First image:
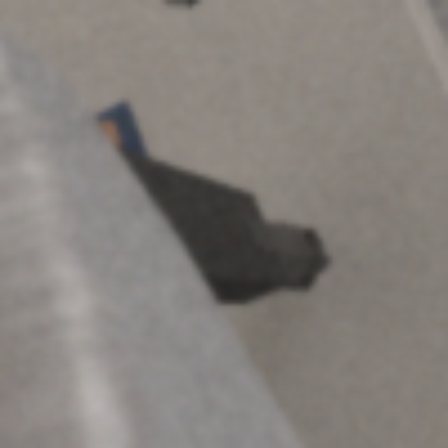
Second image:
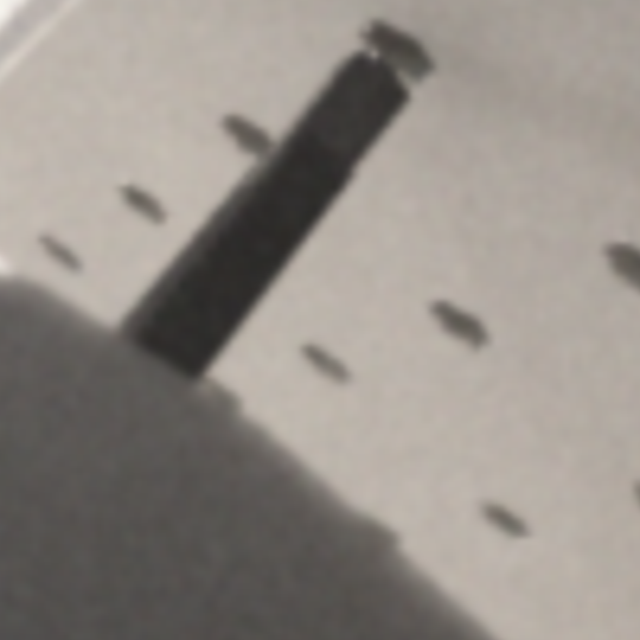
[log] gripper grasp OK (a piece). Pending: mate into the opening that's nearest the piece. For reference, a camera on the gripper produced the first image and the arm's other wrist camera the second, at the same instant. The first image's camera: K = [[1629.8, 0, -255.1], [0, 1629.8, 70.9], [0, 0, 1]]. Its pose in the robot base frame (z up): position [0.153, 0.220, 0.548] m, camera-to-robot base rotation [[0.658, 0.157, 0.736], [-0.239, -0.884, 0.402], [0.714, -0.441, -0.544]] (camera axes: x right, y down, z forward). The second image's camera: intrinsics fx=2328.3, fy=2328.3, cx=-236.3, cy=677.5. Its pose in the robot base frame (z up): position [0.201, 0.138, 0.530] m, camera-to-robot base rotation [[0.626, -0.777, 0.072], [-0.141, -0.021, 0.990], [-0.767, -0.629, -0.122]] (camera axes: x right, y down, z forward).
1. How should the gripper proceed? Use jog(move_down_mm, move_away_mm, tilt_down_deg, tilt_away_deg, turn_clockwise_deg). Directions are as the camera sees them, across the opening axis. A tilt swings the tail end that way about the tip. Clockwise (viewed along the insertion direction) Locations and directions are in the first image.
jog(0.1, 0.1, 0, 0, 0)
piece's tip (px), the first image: (284, 255)
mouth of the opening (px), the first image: (293, 257)
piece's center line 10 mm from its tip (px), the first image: (209, 241)
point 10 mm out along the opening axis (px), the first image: (220, 244)
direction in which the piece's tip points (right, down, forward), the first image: [0.66, 0.16, 0.73]
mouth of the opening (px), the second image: (398, 53)
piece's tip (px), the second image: (377, 77)
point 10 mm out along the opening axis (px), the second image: (268, 217)
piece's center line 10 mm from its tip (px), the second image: (246, 241)
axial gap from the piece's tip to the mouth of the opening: 1.5 mm
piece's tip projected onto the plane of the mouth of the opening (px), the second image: (397, 52)
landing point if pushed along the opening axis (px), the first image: (295, 256)
